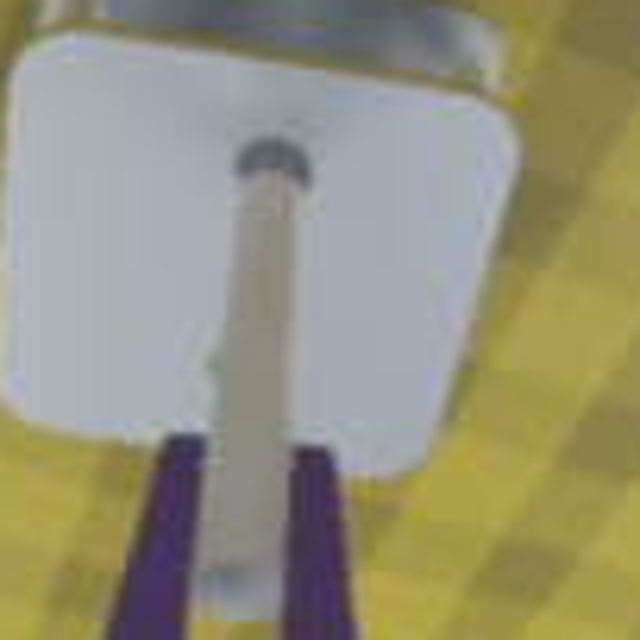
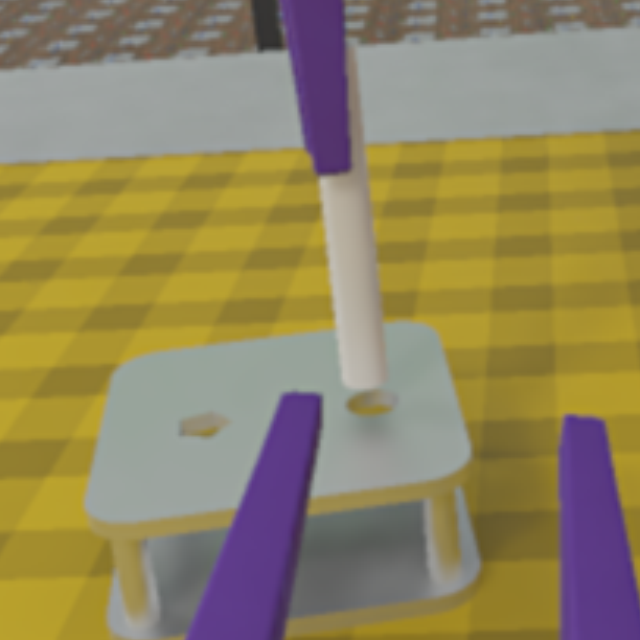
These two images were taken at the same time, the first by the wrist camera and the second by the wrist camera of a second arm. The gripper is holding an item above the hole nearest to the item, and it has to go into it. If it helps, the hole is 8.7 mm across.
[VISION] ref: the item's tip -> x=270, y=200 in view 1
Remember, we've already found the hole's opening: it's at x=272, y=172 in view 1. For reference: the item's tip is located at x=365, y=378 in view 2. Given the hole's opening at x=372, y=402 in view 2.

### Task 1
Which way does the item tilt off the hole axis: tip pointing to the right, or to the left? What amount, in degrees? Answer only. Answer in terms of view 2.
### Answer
0 deg
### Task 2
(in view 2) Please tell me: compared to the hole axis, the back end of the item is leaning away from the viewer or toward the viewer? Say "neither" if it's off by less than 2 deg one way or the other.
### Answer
neither
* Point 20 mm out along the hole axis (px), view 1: x=262, y=285
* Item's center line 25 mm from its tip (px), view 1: x=257, y=352
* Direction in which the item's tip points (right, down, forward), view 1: [0.03, -0.57, 0.82]
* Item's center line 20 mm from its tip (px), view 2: x=353, y=262
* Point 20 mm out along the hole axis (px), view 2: x=360, y=288
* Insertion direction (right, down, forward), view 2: [0.07, 0.93, 0.35]
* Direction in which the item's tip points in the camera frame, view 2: [0.06, 0.93, 0.35]
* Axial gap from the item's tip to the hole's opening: 4 mm
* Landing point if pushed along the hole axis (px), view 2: x=368, y=403
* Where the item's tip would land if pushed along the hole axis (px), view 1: x=272, y=177
